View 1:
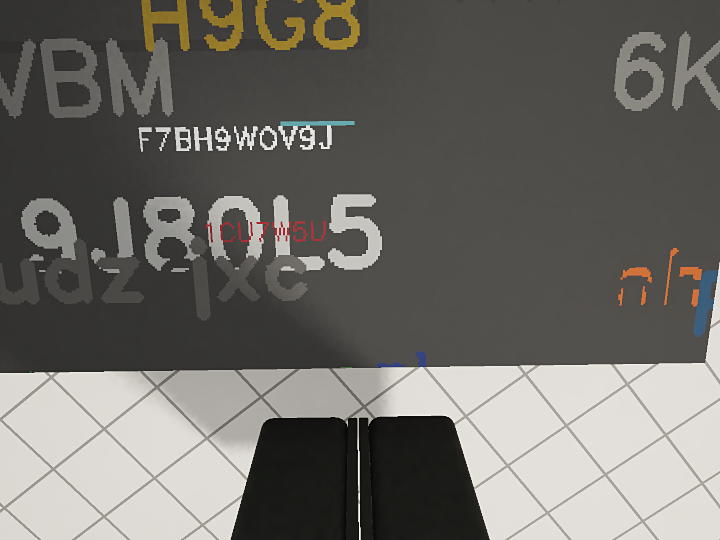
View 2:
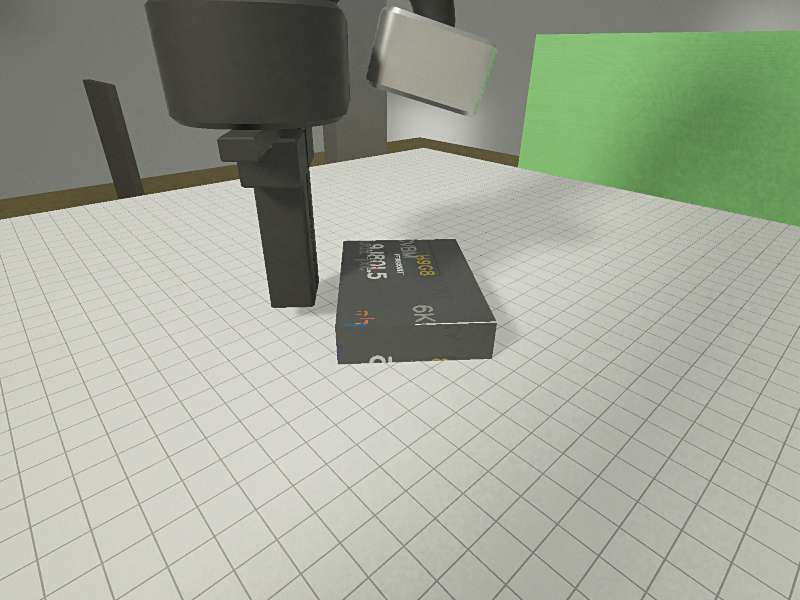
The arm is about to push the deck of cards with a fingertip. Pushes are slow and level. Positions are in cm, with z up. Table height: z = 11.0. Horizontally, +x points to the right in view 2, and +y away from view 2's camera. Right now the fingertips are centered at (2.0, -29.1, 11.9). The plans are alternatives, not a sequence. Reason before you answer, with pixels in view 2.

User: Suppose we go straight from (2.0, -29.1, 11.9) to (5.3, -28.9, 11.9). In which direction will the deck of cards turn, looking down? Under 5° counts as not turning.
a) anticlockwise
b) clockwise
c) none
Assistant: Center of mass: (406, 291)
Path: (296, 292) to (370, 291)
Looking along the push, its line passes 0.1 cm right of the center of mass.
That leaves almost no lever to turn it.
Answer: c

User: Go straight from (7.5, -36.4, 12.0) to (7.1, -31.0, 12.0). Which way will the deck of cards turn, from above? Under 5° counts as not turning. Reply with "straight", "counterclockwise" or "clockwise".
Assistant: Center of mass: (406, 291)
Path: (428, 407) to (411, 314)
The line of the push goes through the center of mass.
That leaves almost no lever to turn it.
Answer: straight

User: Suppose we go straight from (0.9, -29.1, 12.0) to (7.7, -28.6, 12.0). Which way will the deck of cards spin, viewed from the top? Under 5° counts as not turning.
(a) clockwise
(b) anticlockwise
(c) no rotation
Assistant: Center of mass: (406, 291)
Path: (269, 290) to (423, 286)
The line of the push goes through the center of mass.
That leaves almost no lever to turn it.
Answer: c

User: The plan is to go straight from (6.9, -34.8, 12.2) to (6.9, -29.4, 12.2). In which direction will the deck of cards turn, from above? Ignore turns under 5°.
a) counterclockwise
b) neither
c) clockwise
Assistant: Center of mass: (406, 291)
Path: (406, 368) to (406, 290)
The line of the push goes through the center of mass.
That leaves almost no lever to turn it.
Answer: b

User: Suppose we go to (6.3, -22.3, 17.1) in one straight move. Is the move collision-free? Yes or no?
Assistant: Path of the gripper's tip: (296, 292) to (393, 143)
Height above the table: 0.9 cm to 6.1 cm
Nothing is in the way.
Answer: Yes

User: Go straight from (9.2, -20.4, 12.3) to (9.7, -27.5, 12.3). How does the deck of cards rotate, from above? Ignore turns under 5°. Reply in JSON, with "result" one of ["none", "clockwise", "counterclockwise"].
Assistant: Center of mass: (406, 291)
Path: (441, 221) to (465, 272)
Looking along the push, its line passes 2.9 cm left of the center of mass.
Pushing on the left turns it clockwise.
Answer: {"result": "clockwise"}

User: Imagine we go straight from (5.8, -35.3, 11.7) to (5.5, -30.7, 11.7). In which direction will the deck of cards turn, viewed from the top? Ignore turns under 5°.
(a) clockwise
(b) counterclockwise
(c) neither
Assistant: Center of mass: (406, 291)
Path: (374, 389) to (371, 315)
Looking along the push, its line passes 1.6 cm left of the center of mass.
Pushing on the left turns it clockwise.
Answer: a

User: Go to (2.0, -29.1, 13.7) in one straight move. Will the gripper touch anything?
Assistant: Path of the gripper's tip: (296, 292) to (292, 255)
Height above the table: 0.9 cm to 2.7 cm
Nothing is in the way.
Answer: No
